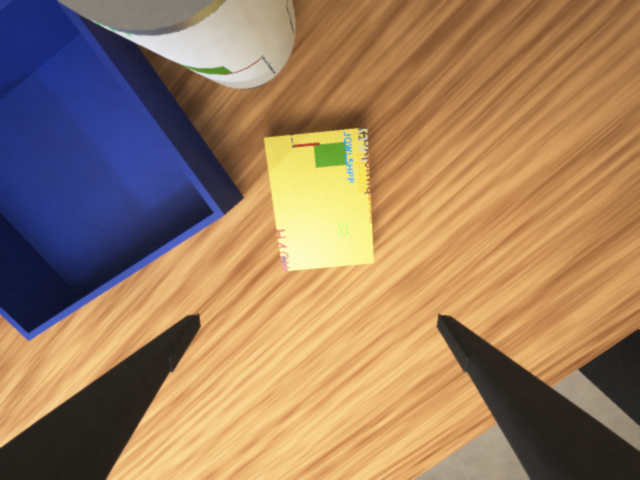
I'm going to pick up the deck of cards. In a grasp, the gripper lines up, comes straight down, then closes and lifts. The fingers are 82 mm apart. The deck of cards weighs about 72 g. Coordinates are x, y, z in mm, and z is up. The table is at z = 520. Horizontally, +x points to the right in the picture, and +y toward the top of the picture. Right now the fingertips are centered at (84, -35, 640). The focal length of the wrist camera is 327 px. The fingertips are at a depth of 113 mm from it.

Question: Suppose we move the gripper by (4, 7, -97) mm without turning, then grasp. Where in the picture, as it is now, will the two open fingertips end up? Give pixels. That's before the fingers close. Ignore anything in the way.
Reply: (259, 224) and (391, 225)

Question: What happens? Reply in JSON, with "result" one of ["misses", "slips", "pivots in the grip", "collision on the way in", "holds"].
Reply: {"result": "misses"}

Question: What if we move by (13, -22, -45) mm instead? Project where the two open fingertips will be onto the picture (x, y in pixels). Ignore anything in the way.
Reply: (262, 310) and (427, 310)

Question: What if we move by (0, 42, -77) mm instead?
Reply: (241, 170) and (396, 171)
